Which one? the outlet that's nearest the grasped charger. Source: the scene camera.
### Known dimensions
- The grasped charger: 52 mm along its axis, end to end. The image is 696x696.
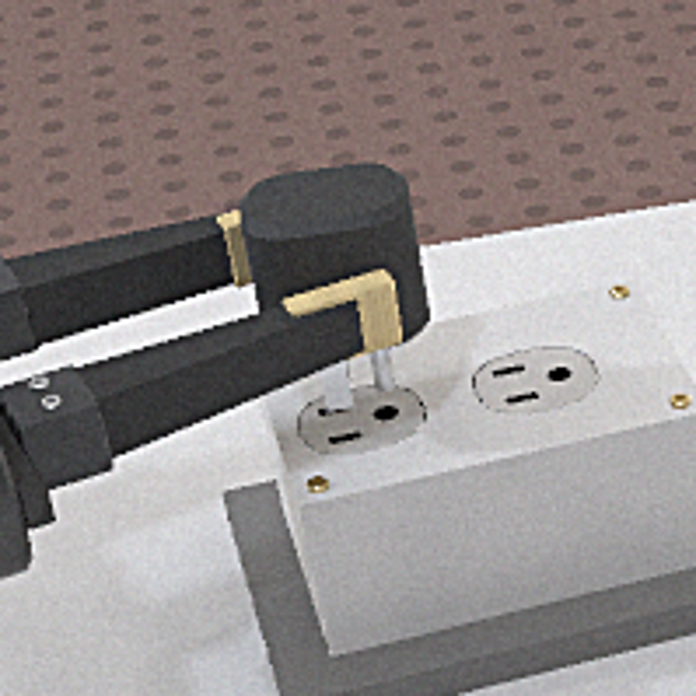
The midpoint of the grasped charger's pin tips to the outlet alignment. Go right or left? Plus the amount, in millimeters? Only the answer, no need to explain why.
1.1 mm left
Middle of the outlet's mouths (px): [361, 418]
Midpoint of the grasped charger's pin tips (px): [361, 391]
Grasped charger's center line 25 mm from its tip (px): [343, 299]
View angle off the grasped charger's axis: 59°
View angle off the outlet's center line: 56°
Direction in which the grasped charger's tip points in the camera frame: [0.04, 0.81, 0.59]

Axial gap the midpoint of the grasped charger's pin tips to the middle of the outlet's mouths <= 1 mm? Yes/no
No
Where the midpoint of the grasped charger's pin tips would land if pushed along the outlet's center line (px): [365, 413]
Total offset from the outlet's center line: 2.1 mm
